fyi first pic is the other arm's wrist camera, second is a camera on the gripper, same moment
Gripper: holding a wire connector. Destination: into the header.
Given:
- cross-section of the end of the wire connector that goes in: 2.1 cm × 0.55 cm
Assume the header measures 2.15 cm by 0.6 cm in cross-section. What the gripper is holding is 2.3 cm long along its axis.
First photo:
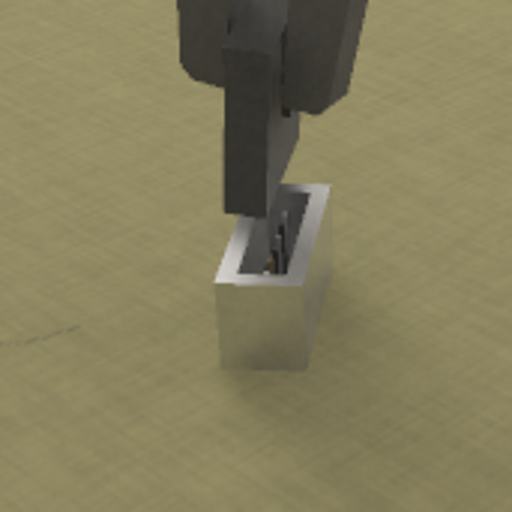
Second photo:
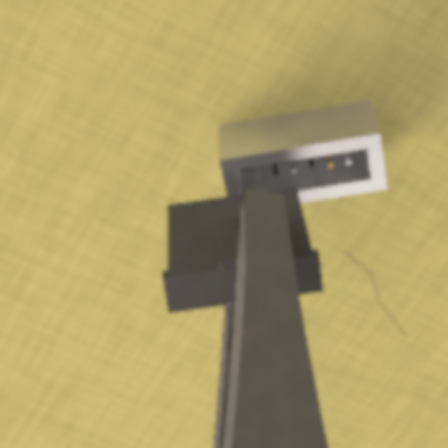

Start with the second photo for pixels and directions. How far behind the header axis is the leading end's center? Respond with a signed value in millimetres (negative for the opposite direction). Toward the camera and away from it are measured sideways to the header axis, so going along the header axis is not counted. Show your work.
The second photo: leading end at (234,209), header at (303,174)
The first photo: leading end at (262,175), header at (275,231)
Let g be the gap along the axis, d the offset away from the second photo's camera, and s the offset to the right in the second photo
s ≈ -11.7 mm
In the second photo it looks 4.1 mm out along the axis: 0.52 g + 0.85 d + 0.06 s = 4.1
In the first photo it looks 7.3 mm out along the axis: 0.88 g + 0.13 d - 0.46 s = 7.3
Solving: g = 1.5 mm, d = 4.7 mm
So: +4.7

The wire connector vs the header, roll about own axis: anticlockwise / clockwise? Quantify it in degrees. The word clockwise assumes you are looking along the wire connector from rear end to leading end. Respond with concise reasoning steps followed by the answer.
Across its leading end, its midline runs from (170,218) to (298,200)
Matched to the header, that would run from (171,221) to (297,197)
So it's rolled about 3° clockwise
So: 3° clockwise

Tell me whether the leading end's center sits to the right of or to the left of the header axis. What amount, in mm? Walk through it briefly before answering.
Leading end at (234,209), header at (303,174)
Gap along the axis ≈ 1.5 mm
Pushed straight in, it lands at (234,204)
Its miss has a component of 71.8 px to the left
Scale that way ≈ 6.15 px/mm
Offset = 71.8 / 6.15 = 11.7 mm
So: 11.7 mm left

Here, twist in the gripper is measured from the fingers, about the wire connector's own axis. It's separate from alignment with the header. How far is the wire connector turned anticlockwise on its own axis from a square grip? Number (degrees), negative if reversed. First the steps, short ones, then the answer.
Across its leading end, its midline runs from (170,218) to (298,200)
Square in the fingers, that would run from (170,202) to (297,216)
So it's rolled about 16° anticlockwise
So: +16

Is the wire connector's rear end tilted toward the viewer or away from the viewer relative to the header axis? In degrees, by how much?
5° toward
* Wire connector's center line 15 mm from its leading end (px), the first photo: (265,71)
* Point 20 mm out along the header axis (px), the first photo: (266,81)
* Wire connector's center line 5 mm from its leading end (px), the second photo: (236,224)
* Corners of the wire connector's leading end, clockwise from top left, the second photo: (167,203), (296,185), (300,215), (172,233)
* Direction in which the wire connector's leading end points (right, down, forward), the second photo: [-0.07, -0.40, 0.92]
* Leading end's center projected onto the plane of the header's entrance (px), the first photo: (263,186)

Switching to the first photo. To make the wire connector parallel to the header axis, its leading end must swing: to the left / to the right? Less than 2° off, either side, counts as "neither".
Right
